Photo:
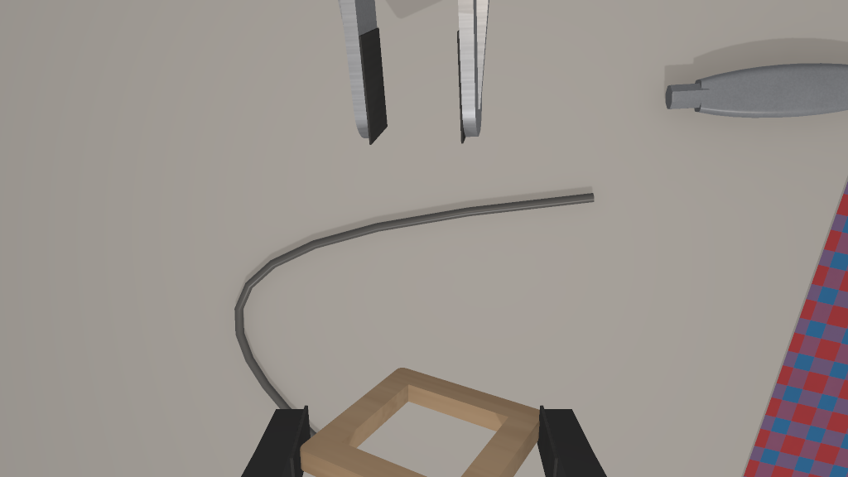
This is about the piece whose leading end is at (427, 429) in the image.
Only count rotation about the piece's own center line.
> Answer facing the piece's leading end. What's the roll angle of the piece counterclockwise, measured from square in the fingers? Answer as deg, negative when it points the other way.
-31
